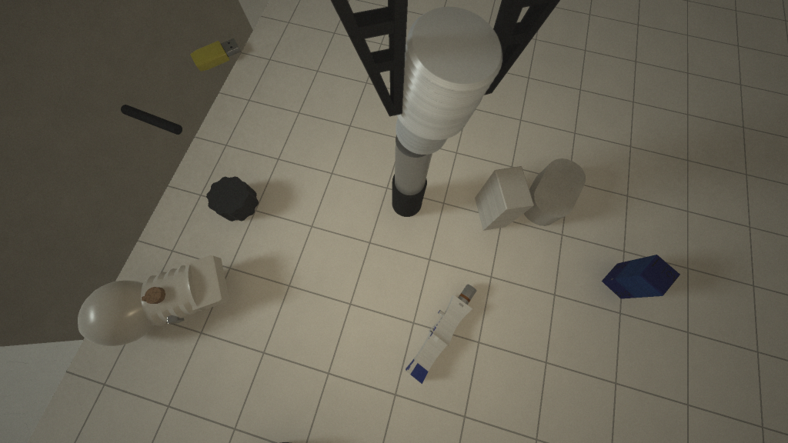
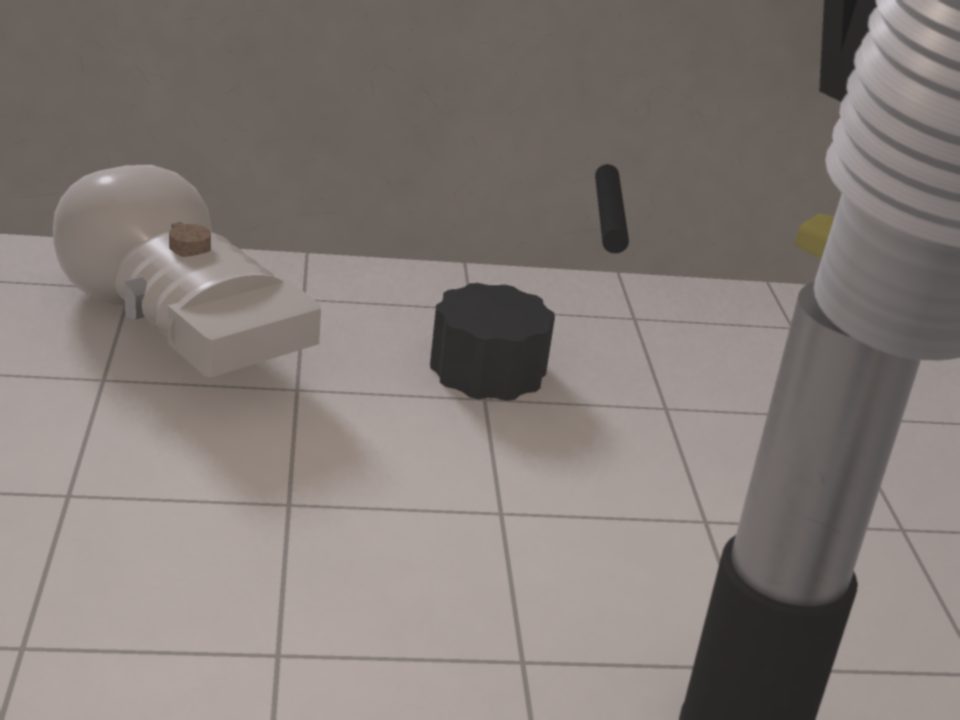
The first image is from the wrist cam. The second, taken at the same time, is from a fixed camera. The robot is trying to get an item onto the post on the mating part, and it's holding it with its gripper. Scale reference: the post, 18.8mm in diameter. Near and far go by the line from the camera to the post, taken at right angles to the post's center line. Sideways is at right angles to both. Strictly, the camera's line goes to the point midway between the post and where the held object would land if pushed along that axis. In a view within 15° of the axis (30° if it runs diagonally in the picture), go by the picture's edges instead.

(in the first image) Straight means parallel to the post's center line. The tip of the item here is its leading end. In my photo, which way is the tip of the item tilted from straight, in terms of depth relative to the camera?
Away from the camera

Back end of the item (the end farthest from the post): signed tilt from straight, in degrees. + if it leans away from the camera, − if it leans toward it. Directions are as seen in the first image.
-2°
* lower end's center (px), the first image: [421, 130]

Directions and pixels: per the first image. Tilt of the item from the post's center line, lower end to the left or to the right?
left
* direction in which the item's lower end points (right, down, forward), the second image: [-0.10, 0.78, 0.62]
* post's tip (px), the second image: [864, 309]
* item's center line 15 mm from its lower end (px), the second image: [934, 216]
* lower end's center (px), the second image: [901, 306]
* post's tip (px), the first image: [415, 139]
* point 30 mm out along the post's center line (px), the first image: [421, 96]

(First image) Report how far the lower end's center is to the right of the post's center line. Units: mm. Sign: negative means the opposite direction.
2
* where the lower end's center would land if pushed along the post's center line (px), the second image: [898, 317]

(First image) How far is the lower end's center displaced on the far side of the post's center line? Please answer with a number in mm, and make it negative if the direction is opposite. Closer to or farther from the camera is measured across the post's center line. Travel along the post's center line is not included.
4

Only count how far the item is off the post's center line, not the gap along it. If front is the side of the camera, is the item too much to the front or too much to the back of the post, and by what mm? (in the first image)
Too much to the back, 4 mm.
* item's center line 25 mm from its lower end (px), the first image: [435, 97]
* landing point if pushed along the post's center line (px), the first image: [421, 132]
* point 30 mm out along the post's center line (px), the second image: [922, 109]
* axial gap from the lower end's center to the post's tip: 2 mm
